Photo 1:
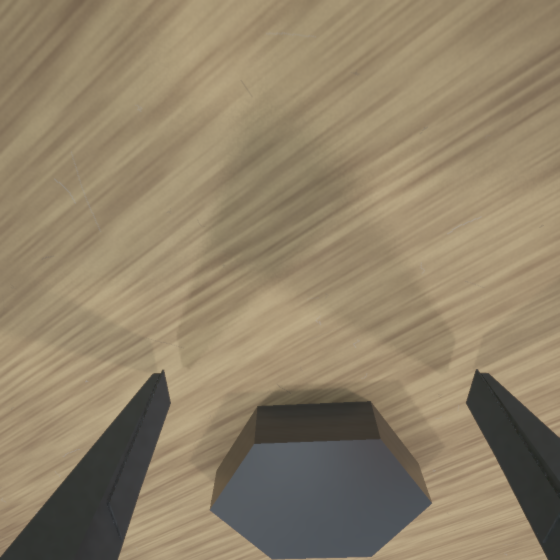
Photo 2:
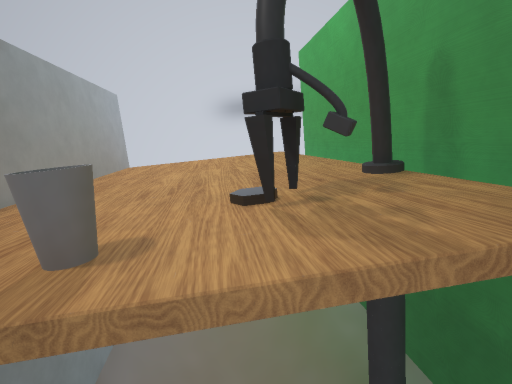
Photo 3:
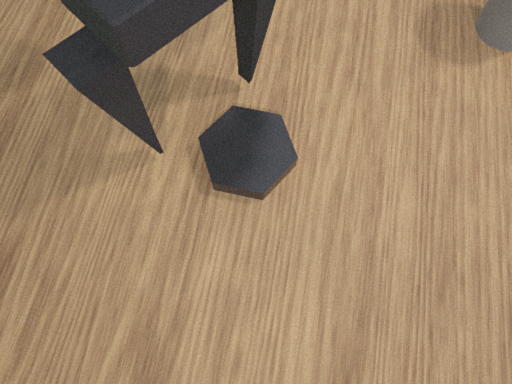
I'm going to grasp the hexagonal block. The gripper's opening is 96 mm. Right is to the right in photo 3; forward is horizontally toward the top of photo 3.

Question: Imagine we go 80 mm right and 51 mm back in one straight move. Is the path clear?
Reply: No
